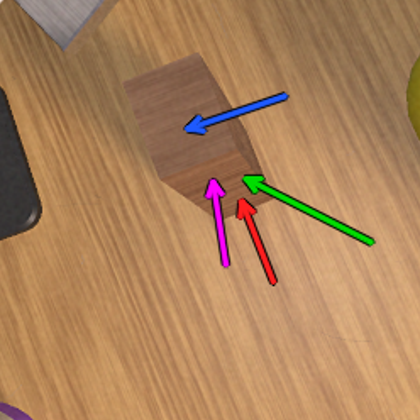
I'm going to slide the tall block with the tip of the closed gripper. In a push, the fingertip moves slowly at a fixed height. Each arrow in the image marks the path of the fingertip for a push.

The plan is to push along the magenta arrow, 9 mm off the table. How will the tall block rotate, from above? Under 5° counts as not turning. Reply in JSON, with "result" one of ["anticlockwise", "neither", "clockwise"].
{"result": "clockwise"}

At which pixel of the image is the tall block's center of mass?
(210, 150)

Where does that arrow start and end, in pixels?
From (226, 264) to (213, 181)
